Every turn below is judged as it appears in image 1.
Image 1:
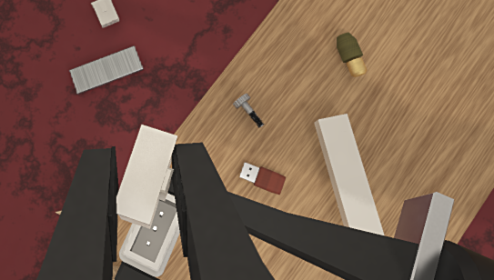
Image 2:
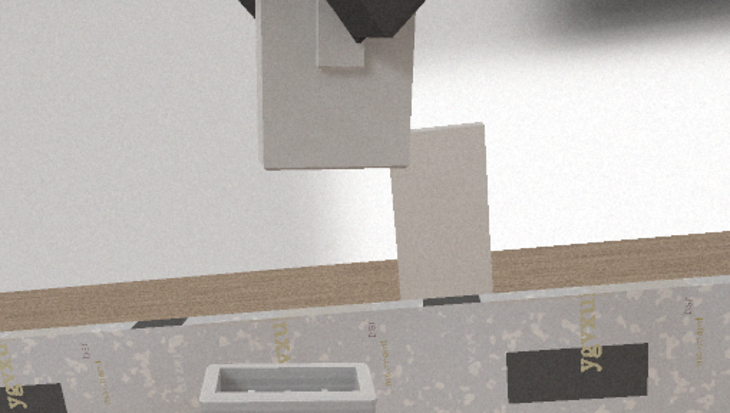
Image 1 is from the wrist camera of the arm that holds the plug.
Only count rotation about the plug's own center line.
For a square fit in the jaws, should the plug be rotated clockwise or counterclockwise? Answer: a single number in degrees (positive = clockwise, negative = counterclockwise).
-22

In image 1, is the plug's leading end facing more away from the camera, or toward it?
away

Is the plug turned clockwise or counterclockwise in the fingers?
clockwise
